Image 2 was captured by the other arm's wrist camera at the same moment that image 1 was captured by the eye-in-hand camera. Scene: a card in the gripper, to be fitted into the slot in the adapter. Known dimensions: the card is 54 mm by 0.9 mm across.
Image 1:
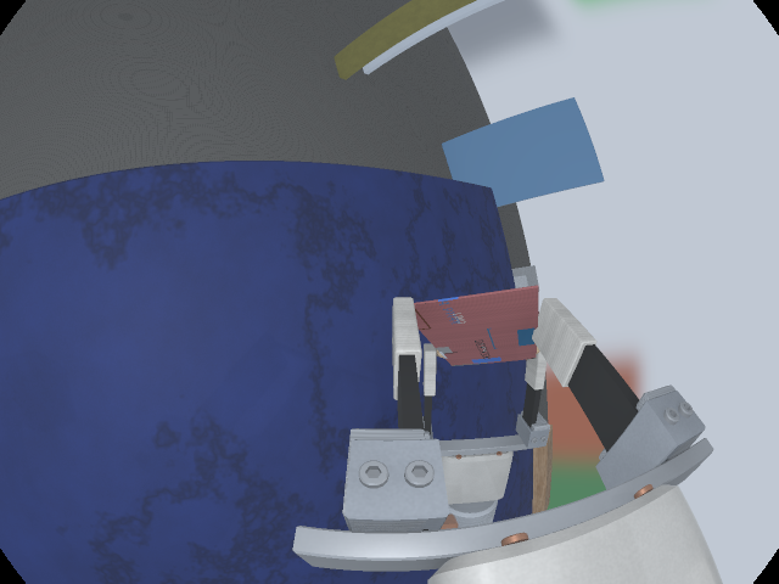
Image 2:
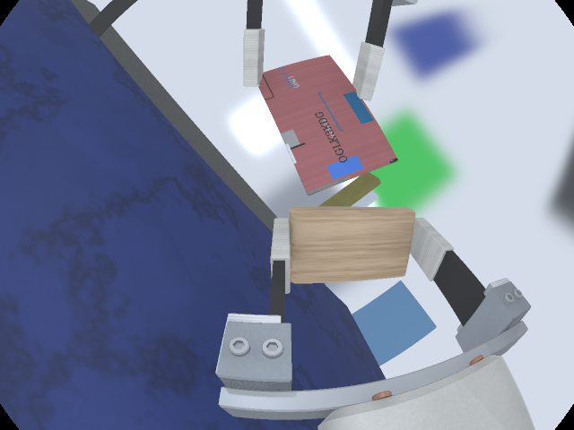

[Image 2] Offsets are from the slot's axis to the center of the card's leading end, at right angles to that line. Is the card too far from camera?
No
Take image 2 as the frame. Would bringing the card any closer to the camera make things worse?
Yes
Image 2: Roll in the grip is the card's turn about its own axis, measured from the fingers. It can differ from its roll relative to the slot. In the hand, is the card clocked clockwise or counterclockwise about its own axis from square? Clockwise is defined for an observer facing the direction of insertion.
clockwise
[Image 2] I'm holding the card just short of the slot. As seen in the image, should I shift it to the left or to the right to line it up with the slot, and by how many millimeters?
To the left, 1.3 mm
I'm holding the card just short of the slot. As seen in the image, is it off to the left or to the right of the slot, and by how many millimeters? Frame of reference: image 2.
To the right, 1.3 mm
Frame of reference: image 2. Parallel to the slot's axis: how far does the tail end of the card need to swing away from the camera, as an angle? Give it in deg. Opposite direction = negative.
-13
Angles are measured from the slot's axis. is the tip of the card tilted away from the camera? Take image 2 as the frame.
no
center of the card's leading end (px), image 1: x=493, y=362
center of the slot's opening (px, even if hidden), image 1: x=487, y=349
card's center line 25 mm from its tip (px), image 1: x=488, y=349
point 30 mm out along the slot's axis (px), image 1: x=500, y=349
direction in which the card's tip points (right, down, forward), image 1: [0.43, 0.49, 0.76]
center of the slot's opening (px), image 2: x=352, y=209
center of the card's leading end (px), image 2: x=356, y=176
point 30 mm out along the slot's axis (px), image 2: x=354, y=154
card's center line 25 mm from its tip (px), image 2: x=335, y=135
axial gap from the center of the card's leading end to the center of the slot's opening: 18.1 mm
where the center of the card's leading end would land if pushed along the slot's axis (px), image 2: x=355, y=211
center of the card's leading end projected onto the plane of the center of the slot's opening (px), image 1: x=486, y=361
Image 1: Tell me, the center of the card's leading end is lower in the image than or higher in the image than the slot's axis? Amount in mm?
7.7 mm lower
